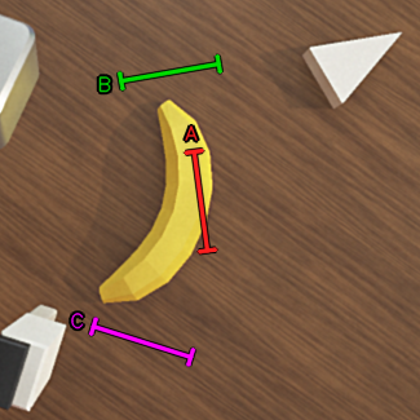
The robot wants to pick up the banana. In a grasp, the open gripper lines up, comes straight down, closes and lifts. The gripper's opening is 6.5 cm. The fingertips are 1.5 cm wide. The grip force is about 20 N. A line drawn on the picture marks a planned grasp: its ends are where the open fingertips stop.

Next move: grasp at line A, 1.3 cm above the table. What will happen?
A finger hits the banana on the way in.
